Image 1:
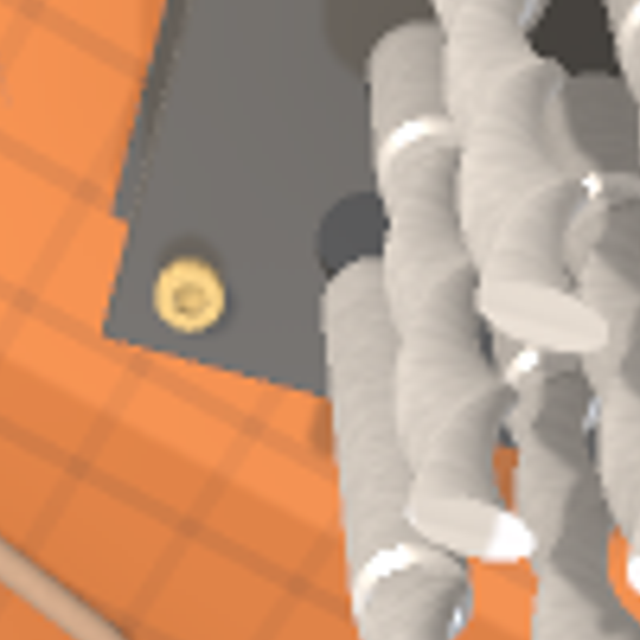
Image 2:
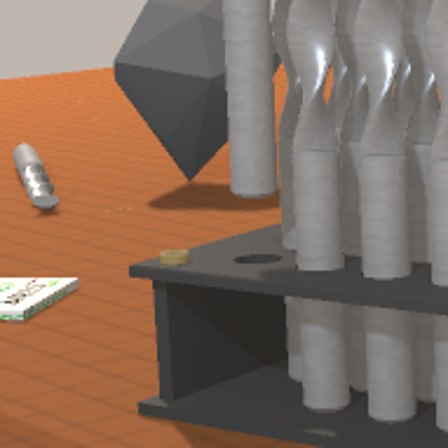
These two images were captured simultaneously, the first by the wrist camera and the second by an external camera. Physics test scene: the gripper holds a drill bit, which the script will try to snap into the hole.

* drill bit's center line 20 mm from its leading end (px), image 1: [391, 434]
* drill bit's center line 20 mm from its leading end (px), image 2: [249, 74]
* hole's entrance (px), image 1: [371, 244]
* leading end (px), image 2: [254, 194]
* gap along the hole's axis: 11.0 mm
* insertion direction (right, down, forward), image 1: [-0.06, -0.61, 0.79]
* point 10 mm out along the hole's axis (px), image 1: [375, 298]
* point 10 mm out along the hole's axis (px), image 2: [255, 199]
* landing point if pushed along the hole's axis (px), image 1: [371, 243]
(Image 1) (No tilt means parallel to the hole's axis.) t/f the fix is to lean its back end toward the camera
true
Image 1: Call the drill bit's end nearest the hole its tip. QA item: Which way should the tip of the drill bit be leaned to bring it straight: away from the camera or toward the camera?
The tip should be leaned 2.5° away from the camera.
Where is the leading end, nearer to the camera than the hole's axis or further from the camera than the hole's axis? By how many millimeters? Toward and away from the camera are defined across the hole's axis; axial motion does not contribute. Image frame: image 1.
0.0 mm
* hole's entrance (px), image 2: [258, 259]
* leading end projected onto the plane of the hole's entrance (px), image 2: [258, 259]
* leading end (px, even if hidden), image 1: [375, 303]
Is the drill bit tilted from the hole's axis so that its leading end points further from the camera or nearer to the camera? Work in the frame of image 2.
further
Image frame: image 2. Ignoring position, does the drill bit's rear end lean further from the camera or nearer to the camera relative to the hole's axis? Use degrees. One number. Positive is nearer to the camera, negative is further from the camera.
2.9
